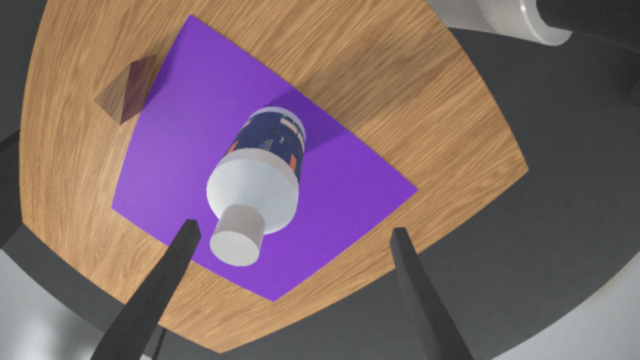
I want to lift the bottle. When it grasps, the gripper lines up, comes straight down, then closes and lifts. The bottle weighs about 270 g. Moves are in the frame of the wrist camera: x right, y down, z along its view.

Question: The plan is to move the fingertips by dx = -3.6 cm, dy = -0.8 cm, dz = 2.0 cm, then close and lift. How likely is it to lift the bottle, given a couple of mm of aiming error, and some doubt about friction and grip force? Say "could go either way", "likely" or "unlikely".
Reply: likely
